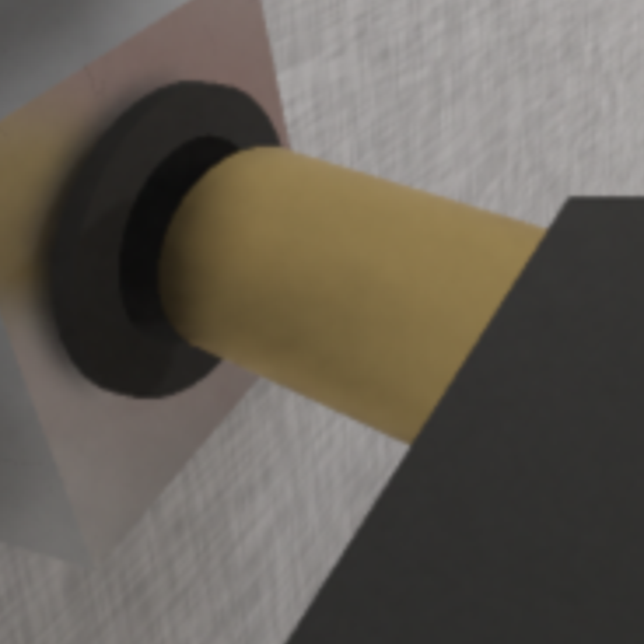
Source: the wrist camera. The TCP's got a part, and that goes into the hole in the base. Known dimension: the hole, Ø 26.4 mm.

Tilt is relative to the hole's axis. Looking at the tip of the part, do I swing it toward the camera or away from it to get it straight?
Toward
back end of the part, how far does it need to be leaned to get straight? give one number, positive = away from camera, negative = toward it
+14°
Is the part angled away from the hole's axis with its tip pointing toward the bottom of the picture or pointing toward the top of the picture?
Up
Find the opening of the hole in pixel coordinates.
[195, 238]
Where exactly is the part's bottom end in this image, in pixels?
[252, 248]
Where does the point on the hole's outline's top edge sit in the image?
[223, 137]
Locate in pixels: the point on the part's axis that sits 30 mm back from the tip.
[432, 317]
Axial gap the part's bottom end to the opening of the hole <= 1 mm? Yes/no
No
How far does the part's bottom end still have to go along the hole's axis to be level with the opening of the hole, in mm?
9 mm
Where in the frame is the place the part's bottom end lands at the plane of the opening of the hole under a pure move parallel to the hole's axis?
[192, 237]
